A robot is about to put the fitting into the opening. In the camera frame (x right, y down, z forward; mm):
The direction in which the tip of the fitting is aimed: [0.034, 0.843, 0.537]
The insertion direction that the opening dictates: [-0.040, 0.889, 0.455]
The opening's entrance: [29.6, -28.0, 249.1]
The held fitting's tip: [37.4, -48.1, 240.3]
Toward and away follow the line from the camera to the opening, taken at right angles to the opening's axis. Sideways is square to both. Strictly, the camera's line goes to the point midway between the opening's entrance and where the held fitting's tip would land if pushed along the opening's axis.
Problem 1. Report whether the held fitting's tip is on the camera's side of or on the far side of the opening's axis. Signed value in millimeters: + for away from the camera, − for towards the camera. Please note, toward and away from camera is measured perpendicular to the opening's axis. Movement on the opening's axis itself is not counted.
2

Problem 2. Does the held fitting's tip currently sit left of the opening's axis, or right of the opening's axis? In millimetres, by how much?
right, 7 mm

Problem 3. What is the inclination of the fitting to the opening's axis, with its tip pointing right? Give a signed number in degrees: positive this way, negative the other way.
3

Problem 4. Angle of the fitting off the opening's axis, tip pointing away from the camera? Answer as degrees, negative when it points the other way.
6
